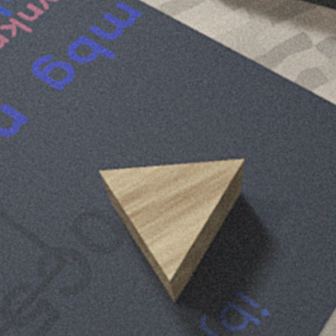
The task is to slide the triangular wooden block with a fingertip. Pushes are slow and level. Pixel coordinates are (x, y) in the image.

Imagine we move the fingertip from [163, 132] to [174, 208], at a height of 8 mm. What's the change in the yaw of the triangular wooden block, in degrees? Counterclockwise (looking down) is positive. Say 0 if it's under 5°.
0
